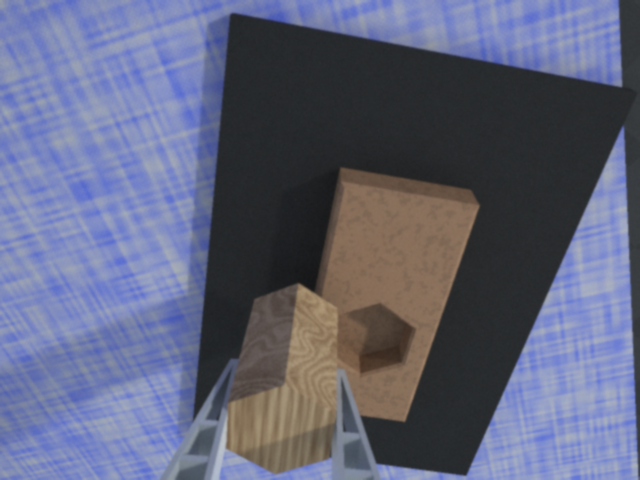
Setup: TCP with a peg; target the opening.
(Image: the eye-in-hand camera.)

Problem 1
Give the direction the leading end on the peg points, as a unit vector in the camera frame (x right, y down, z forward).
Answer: [0.03, -0.44, 0.90]
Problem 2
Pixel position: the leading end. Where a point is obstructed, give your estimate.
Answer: [294, 323]
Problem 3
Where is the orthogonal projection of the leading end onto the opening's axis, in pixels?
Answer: [370, 355]
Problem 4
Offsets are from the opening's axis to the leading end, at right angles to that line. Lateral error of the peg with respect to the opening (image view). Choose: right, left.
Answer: Left
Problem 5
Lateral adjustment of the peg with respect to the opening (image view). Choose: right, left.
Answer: Right
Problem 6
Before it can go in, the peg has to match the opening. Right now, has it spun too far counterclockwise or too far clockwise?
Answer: counterclockwise
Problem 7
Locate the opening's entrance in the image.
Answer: [369, 341]
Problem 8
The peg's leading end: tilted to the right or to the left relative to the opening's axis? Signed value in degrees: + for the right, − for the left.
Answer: 1.0
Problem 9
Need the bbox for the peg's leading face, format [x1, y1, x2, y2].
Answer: [252, 285, 336, 358]
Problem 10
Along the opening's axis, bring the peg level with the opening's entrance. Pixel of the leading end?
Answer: [295, 309]
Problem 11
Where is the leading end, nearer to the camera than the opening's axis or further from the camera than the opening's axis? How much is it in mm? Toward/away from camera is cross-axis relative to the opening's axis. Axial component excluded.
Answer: nearer, 14.2 mm
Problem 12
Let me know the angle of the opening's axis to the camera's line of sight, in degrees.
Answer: 39.1°
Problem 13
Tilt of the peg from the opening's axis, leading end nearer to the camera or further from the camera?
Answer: further
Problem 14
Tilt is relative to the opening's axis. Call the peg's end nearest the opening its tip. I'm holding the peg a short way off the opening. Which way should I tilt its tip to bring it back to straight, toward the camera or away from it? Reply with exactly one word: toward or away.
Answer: toward
